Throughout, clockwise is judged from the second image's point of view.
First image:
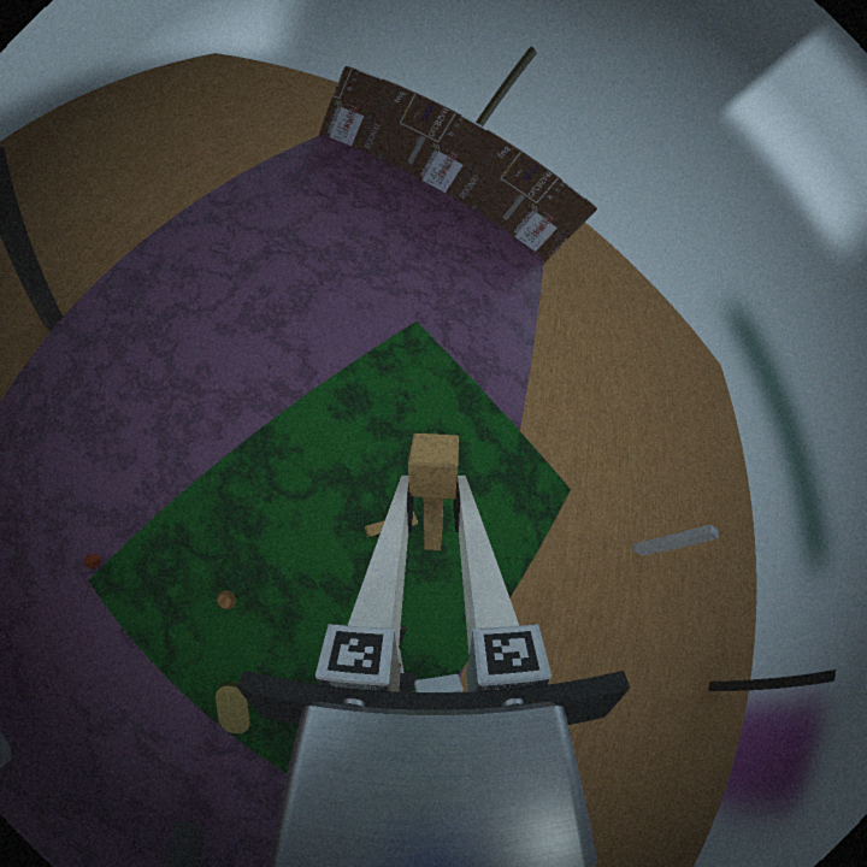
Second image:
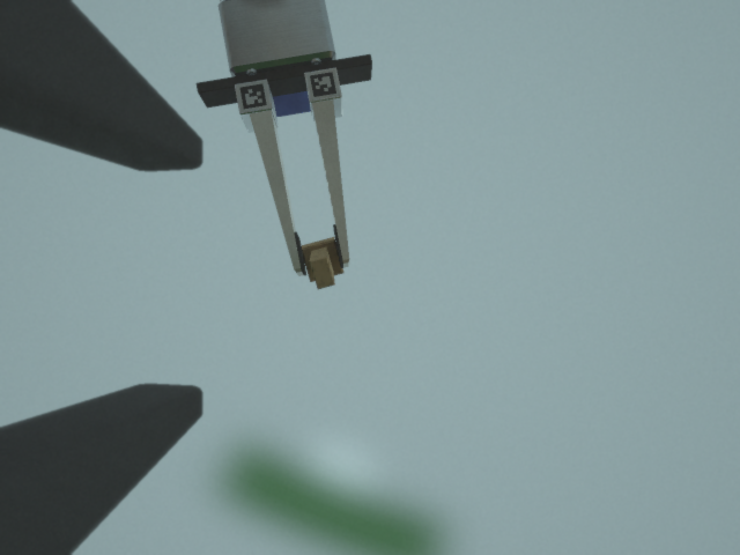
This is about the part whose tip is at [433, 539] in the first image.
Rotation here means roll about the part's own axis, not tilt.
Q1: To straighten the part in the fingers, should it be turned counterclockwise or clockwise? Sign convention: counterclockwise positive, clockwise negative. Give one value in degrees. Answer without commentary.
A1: -5

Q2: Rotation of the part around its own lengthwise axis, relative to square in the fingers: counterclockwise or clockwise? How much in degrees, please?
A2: Counterclockwise, 5°

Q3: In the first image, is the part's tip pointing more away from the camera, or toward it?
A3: Away
